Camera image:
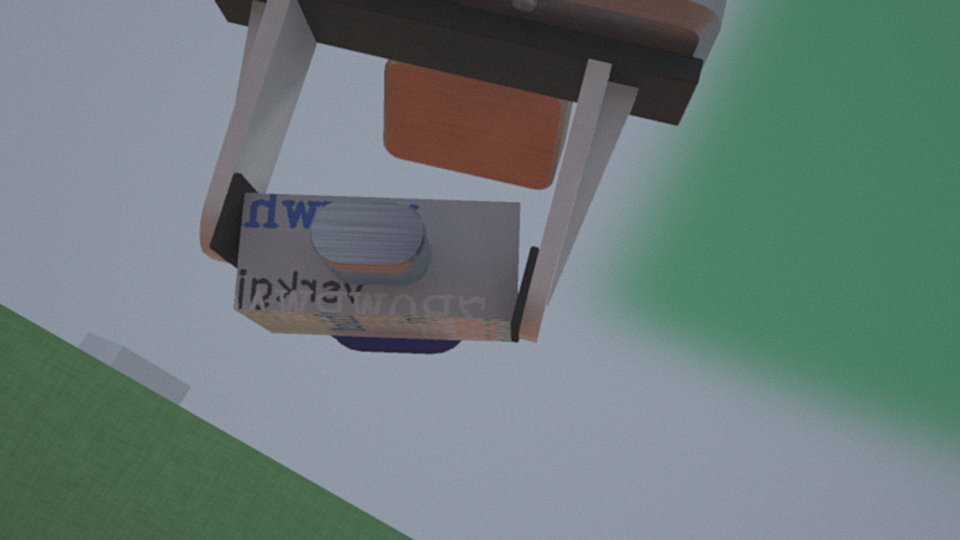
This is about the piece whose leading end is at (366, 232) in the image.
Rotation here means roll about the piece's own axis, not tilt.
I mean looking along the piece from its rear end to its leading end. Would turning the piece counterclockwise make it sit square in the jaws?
yes

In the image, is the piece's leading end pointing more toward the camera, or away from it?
toward
